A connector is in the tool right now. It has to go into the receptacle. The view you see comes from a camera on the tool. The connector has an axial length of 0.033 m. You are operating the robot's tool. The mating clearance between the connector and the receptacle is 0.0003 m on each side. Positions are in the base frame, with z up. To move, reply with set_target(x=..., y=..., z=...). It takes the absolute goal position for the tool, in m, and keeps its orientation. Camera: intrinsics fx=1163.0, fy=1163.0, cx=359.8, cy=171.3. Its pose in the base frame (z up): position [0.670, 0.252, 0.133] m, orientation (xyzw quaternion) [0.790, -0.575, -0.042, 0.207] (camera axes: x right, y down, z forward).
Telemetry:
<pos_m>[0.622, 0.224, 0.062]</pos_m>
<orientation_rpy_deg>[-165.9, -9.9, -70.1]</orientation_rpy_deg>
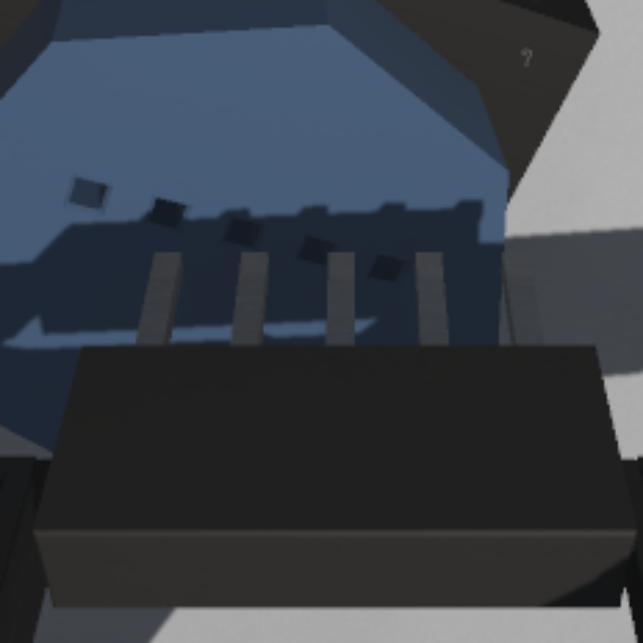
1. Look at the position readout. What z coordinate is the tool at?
0.062

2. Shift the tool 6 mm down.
set_target(x=0.622, y=0.224, z=0.056)

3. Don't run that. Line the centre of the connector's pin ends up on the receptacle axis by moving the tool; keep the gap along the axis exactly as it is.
set_target(x=0.615, y=0.231, z=0.060)
